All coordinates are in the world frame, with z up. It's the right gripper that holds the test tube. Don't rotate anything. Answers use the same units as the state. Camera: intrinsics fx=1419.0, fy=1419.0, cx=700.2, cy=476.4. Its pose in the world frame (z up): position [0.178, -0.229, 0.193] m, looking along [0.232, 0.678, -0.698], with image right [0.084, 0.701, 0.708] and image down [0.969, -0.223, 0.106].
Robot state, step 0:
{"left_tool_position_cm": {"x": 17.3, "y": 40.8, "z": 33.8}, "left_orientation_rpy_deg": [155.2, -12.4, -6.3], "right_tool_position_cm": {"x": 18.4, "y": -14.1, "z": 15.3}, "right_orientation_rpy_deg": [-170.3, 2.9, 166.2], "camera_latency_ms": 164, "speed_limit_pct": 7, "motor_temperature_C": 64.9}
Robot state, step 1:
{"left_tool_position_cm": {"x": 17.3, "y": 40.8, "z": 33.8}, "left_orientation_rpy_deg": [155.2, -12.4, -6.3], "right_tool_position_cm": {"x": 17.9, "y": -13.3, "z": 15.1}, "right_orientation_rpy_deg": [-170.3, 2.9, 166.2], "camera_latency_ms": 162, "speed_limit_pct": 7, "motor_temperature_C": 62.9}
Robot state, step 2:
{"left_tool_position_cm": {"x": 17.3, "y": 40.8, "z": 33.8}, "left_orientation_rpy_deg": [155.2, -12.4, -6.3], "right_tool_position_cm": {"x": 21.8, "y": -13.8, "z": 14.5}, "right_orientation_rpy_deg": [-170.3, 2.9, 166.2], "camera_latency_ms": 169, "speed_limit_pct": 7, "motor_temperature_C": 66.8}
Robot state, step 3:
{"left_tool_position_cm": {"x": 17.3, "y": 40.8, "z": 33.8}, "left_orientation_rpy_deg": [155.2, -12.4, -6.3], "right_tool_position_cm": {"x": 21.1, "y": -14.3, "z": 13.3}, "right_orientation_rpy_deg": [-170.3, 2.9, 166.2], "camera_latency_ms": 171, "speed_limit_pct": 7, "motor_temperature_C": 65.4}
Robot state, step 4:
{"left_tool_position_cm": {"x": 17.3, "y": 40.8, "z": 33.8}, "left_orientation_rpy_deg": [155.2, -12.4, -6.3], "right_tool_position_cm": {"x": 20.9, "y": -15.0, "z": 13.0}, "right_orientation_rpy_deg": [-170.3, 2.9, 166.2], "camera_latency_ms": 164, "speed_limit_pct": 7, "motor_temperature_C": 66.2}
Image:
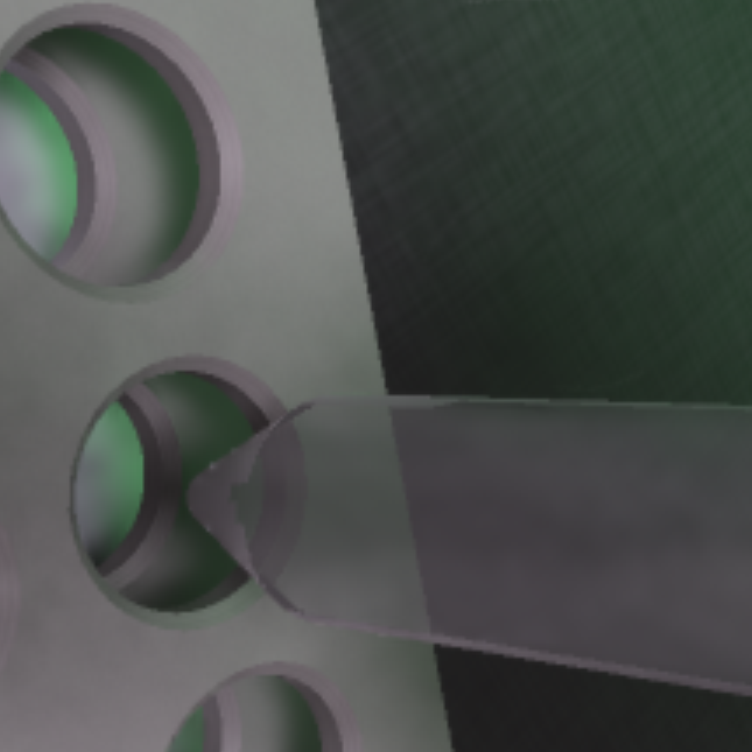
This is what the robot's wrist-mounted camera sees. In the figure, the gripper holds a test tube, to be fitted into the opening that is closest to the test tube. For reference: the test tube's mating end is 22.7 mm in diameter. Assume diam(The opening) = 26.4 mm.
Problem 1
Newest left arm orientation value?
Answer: [155.2, -12.4, -6.3]
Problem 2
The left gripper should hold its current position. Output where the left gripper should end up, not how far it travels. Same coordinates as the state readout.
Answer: {"x": 17.3, "y": 40.8, "z": 33.8}
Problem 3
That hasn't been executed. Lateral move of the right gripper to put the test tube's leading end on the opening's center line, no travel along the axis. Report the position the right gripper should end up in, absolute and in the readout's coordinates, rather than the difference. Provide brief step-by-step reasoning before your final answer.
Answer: Now at {"x": 20.9, "y": -15.0, "z": 13.0}
Move by {"x": 0.0, "y": 0.1, "z": 0.0}
x: 20.9 + 0.0 = 20.9
y: -15.0 + 0.1 = -14.9
z: 13.0 + 0.0 = 13.0
Answer: {"x": 20.9, "y": -14.9, "z": 13.0}
